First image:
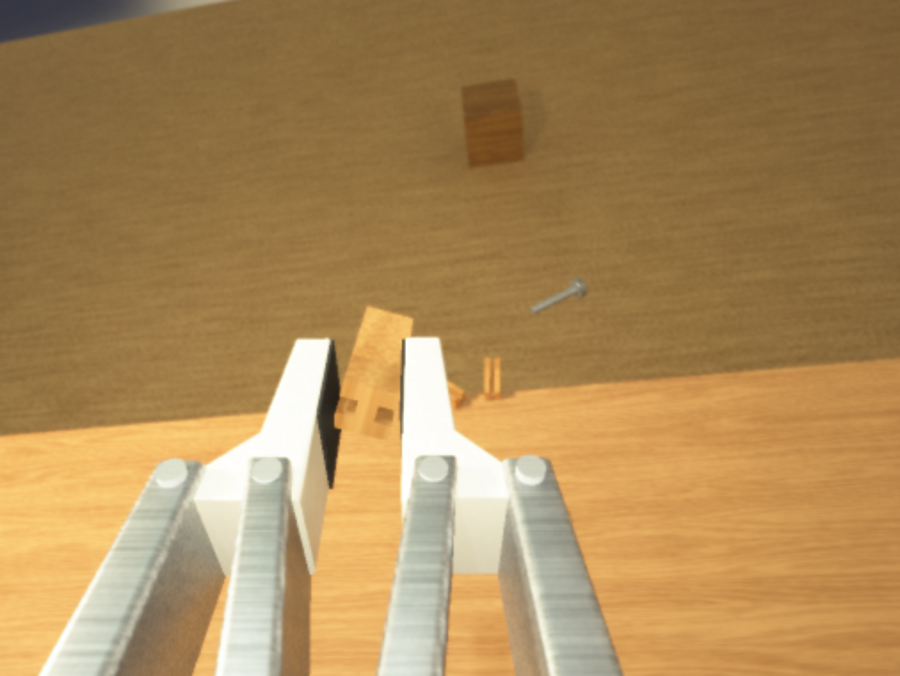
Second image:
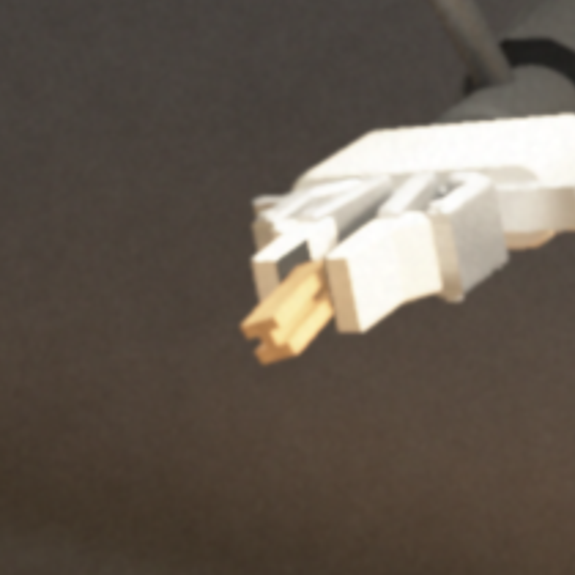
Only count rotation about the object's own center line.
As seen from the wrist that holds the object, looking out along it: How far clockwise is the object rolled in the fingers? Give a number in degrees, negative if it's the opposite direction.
16.3
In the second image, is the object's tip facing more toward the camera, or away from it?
toward
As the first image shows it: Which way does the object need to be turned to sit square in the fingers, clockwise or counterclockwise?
counterclockwise
